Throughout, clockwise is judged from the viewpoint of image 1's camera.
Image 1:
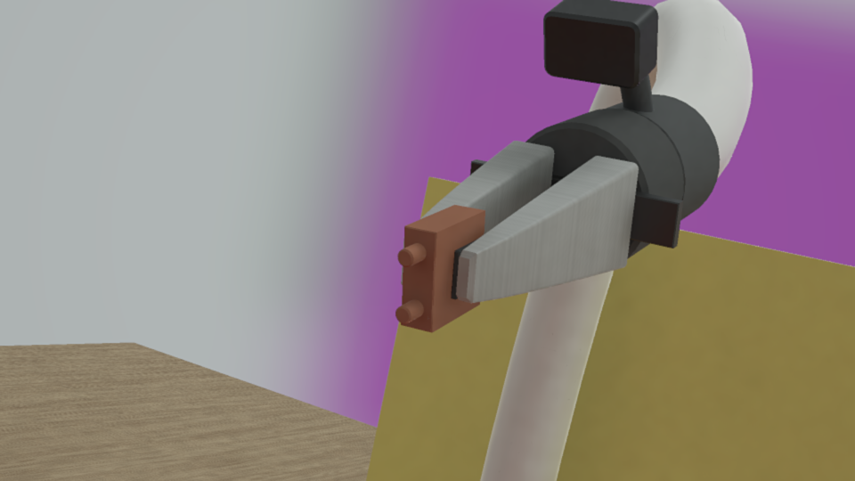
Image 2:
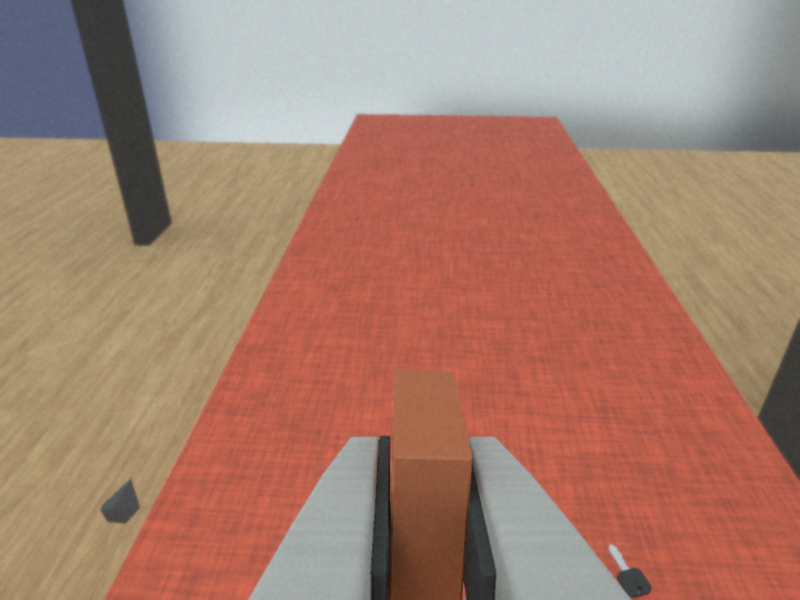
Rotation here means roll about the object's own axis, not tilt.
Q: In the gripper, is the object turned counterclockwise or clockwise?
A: counterclockwise
